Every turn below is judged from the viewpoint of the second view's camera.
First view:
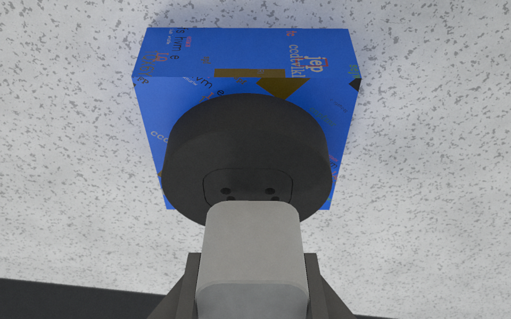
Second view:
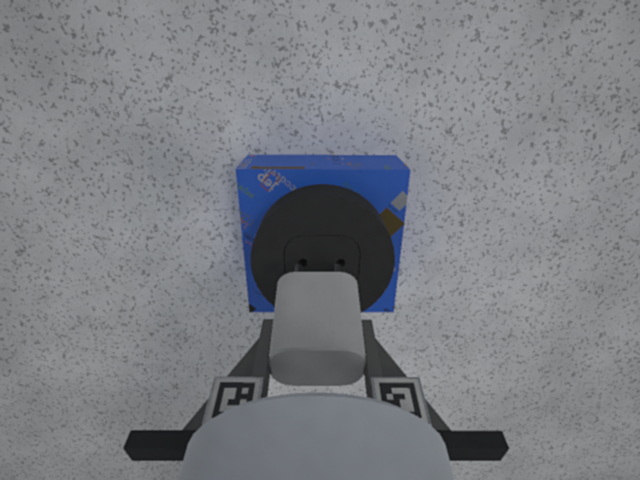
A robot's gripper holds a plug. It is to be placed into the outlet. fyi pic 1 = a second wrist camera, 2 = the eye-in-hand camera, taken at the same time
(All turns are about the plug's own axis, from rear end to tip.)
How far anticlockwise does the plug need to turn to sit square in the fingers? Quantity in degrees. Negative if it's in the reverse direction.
0
